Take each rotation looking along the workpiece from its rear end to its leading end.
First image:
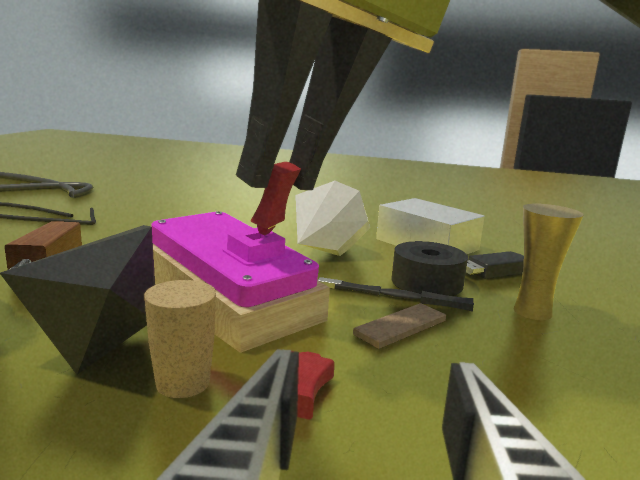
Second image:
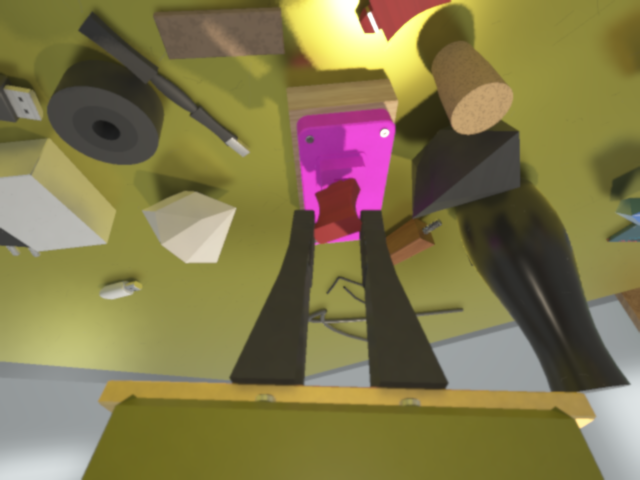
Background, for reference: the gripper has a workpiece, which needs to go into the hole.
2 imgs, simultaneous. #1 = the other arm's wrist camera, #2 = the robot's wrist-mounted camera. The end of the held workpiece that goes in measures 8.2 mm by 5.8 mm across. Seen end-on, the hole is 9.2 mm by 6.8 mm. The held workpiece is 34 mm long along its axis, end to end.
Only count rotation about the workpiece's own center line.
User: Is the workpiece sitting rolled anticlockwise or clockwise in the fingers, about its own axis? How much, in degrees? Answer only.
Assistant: Anticlockwise, 25°

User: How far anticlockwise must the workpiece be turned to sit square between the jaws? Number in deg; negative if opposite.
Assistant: -25
